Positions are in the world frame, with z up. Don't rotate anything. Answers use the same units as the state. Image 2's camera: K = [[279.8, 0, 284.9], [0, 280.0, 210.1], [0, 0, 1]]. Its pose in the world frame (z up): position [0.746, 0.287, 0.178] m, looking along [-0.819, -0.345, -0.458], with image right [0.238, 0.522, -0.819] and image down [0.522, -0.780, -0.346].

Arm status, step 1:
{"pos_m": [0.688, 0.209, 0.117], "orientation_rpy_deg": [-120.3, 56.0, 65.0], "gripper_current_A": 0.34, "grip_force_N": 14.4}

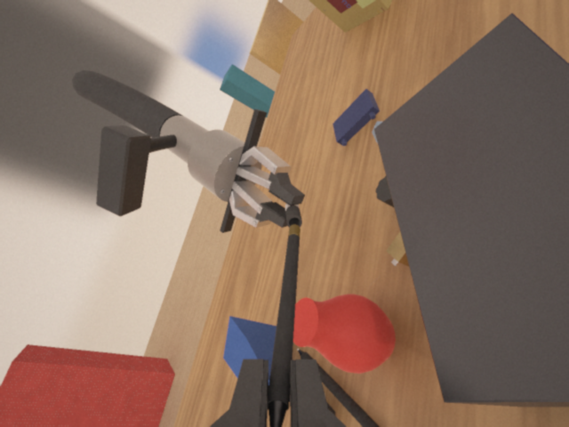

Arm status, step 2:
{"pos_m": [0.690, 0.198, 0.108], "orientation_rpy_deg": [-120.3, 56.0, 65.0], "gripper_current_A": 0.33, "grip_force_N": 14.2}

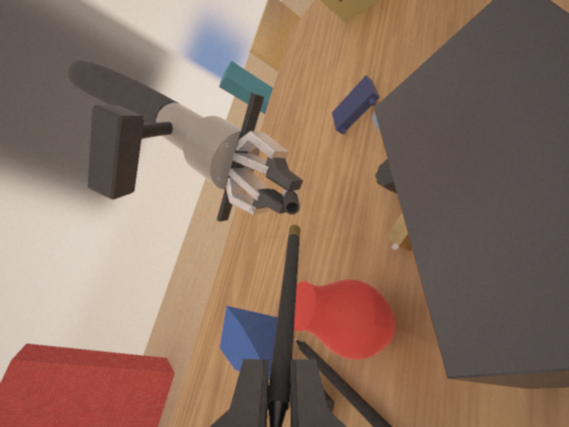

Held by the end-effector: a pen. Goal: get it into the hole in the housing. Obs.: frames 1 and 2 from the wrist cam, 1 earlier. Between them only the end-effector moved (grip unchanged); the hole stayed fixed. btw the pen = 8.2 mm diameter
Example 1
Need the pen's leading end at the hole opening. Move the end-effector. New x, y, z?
[0.663, 0.201, 0.104]
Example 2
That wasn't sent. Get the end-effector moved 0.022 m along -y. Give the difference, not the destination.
[0.000, -0.022, 0.000]
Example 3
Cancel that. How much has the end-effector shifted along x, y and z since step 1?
[0.002, -0.011, -0.009]
